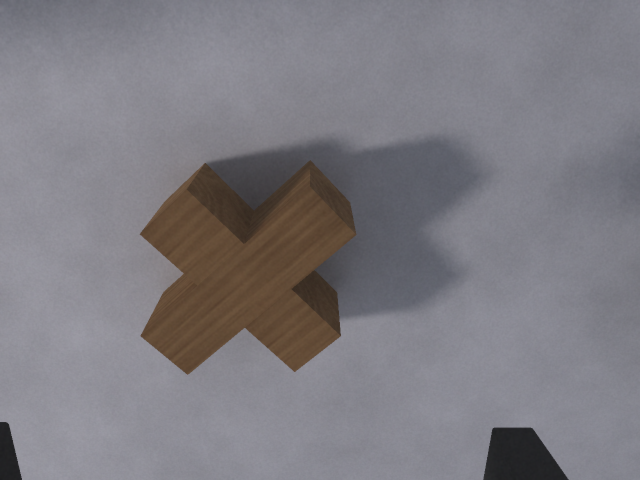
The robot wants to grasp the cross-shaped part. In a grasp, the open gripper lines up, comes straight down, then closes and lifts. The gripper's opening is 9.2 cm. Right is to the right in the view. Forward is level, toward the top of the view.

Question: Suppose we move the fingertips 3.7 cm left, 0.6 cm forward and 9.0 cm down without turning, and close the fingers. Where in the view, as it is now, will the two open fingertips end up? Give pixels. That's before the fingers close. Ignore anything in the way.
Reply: (34, 250) and (305, 255)

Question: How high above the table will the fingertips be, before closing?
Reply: 1.1 cm

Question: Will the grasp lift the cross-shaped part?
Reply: No.

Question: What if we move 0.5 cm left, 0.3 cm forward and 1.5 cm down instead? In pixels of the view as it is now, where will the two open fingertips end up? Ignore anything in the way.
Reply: (24, 398) and (443, 403)
